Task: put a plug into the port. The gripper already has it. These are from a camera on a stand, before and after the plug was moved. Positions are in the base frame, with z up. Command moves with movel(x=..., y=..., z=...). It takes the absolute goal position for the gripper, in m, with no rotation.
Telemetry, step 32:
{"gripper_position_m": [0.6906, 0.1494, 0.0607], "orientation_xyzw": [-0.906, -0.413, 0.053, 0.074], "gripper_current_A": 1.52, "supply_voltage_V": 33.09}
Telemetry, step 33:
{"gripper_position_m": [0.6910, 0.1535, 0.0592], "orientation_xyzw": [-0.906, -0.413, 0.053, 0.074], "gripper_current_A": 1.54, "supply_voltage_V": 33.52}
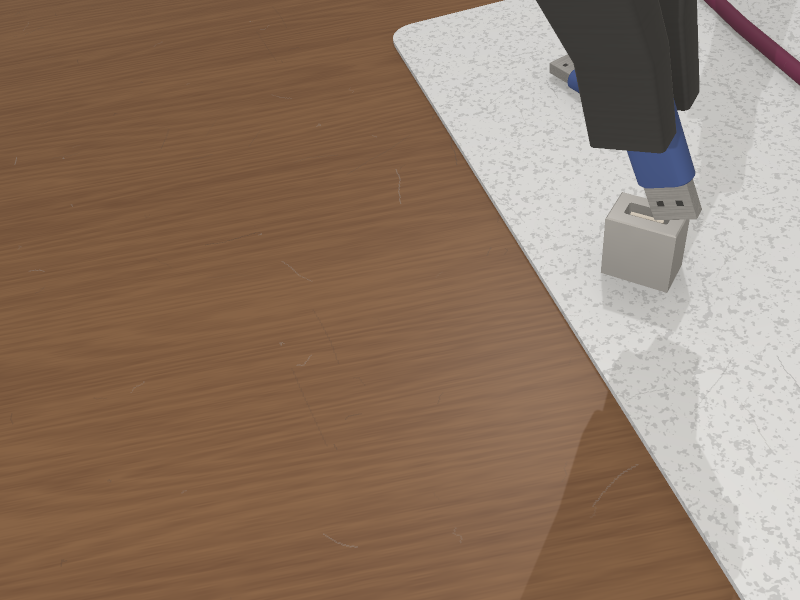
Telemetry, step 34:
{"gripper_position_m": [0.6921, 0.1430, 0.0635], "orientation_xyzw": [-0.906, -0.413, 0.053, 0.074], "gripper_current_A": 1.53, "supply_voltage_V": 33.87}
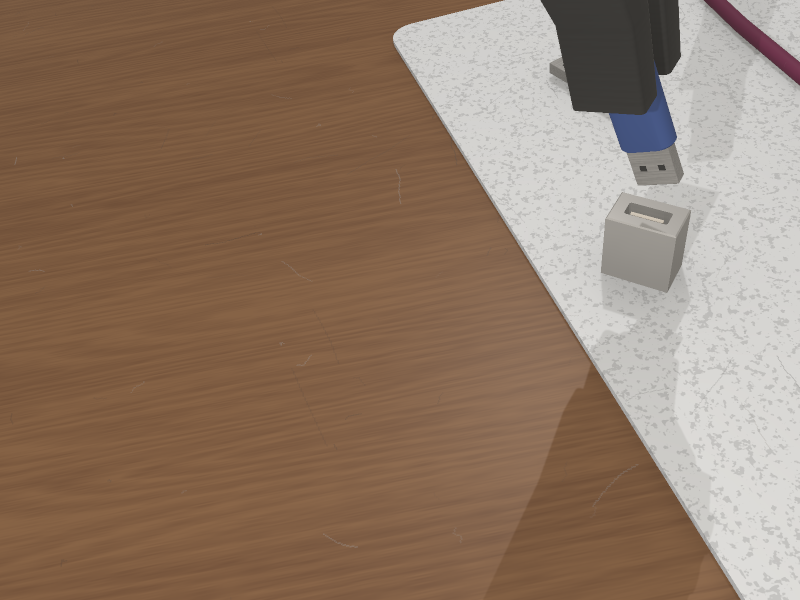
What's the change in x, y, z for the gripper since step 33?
[0.0011, -0.0105, 0.0043]
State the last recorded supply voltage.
33.87 V
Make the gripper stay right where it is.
movel(x=0.6921, y=0.1430, z=0.0635)
